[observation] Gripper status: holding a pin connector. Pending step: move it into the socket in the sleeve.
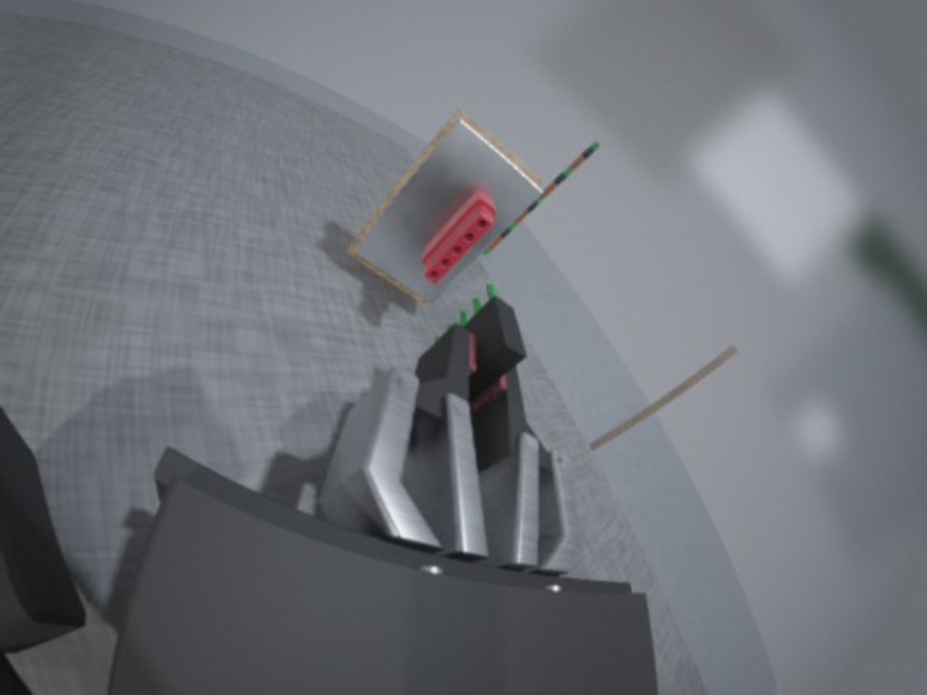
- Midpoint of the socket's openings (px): (457, 250)
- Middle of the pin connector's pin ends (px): (463, 314)
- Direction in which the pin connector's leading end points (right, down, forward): [-0.07, -0.68, 0.73]
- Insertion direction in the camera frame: [-0.01, -0.64, 0.77]
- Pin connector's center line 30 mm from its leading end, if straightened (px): (463, 366)
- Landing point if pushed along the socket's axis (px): (462, 281)

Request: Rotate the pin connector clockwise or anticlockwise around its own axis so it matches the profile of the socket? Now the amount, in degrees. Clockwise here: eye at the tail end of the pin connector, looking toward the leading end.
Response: Clockwise, 1°

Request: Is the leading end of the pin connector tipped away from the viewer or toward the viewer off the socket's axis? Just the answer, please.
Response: Toward

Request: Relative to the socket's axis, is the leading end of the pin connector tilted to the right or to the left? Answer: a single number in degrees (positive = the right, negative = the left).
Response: -3

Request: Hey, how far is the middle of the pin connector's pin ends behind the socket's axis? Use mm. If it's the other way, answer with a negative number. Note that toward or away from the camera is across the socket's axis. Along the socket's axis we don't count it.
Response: +15

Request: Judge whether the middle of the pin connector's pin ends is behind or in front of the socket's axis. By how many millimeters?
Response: Behind, 15 mm
